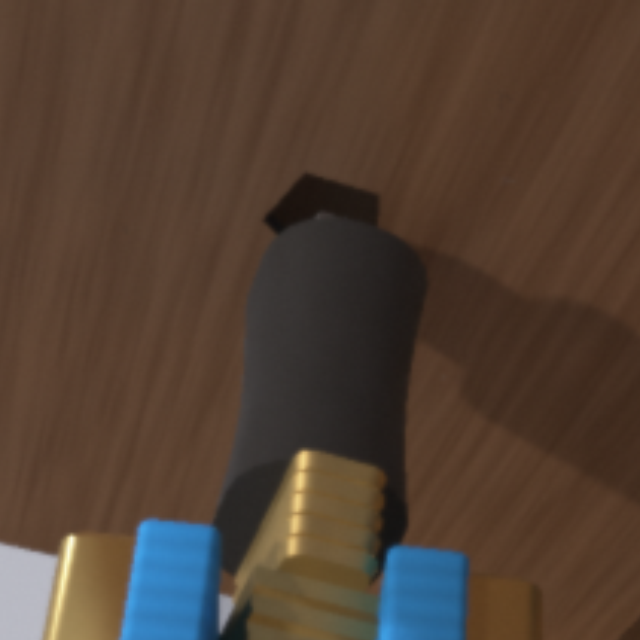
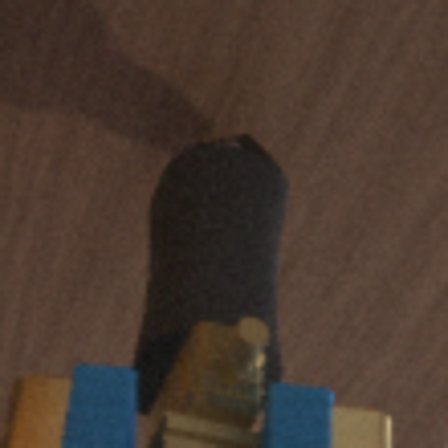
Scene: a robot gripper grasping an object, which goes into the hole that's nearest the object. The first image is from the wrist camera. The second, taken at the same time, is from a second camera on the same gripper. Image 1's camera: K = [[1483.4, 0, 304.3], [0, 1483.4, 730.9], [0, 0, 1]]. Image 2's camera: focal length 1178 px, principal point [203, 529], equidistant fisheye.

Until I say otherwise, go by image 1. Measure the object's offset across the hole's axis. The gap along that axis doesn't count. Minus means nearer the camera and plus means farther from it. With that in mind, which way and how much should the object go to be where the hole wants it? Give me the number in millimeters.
-1.7 mm
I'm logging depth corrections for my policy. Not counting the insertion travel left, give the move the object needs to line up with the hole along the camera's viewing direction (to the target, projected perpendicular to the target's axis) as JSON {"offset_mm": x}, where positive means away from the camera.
{"offset_mm": -1.7}
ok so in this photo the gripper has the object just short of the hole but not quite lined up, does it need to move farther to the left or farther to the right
farther to the left
